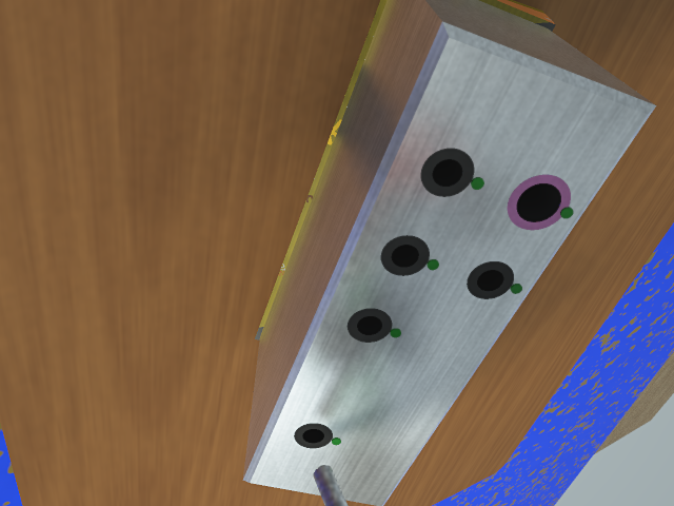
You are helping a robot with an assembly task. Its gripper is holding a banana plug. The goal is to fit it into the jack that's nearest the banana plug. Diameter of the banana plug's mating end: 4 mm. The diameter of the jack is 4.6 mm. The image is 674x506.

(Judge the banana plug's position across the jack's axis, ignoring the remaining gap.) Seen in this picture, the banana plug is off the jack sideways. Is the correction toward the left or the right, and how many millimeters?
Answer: Toward the left, 1.6 mm
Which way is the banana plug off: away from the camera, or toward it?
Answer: away
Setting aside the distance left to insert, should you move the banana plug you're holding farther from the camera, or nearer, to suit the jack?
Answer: Nearer
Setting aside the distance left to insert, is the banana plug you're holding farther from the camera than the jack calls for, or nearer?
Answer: Farther
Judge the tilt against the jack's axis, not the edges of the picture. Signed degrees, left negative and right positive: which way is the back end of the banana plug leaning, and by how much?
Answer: +20°
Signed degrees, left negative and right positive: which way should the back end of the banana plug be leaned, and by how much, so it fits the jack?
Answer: -20°
